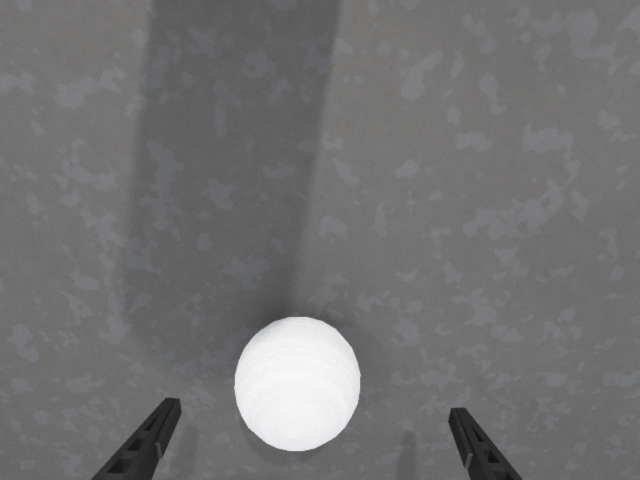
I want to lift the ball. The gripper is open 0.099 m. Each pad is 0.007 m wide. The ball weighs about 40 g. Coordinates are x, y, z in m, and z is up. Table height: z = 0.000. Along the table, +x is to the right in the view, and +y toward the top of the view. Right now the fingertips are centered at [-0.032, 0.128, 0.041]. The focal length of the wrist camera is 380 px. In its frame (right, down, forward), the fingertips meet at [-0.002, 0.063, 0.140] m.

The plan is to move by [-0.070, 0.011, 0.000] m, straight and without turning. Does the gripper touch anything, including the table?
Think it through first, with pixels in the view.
Path of the gripper's tip: [315, 409] to [121, 385]
Height above the table: 0.041 m to 0.041 m
After 0.038 m, a finger hits the ball at [347, 407].
Answer: Yes.
